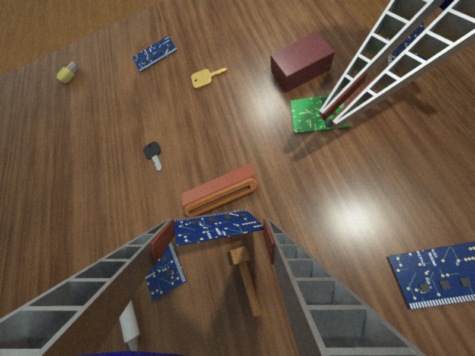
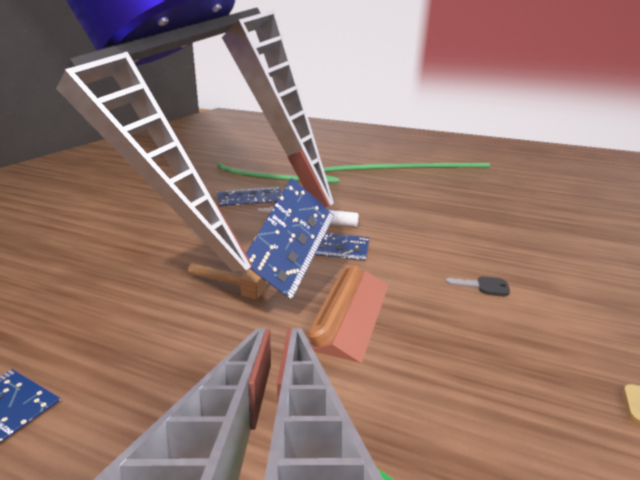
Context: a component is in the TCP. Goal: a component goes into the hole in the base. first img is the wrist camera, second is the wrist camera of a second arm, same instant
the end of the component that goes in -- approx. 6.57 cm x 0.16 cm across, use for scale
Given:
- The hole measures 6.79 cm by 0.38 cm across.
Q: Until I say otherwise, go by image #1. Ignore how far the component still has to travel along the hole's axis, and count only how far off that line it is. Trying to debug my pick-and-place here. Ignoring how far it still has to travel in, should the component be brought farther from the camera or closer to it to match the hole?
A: Closer
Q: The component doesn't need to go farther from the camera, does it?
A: No, it doesn't.
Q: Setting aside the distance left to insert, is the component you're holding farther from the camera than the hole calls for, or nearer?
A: Farther
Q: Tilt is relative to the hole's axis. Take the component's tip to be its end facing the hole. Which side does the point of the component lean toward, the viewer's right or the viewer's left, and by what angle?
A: The viewer's left, 22°
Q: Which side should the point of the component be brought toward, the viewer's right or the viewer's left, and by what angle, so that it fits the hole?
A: The viewer's right, 22°
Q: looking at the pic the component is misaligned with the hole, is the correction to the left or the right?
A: to the right
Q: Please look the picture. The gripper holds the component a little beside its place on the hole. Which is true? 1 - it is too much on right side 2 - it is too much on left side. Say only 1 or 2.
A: 2
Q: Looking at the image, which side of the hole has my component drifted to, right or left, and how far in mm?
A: Left, 2 mm
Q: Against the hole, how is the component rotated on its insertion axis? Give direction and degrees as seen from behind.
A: Clockwise 24°
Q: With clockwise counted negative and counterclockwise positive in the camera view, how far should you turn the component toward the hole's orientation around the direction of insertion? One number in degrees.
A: +24°
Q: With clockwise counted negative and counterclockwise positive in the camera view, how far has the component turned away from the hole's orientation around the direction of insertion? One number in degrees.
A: -24°
